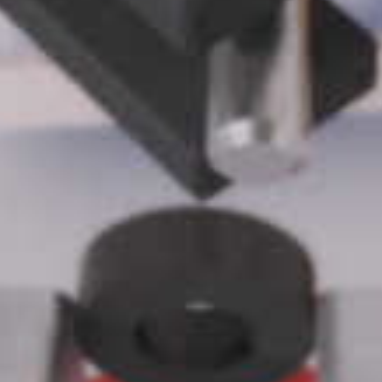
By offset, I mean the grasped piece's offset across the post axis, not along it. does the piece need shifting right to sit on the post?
yes

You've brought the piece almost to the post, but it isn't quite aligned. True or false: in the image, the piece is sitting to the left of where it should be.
True
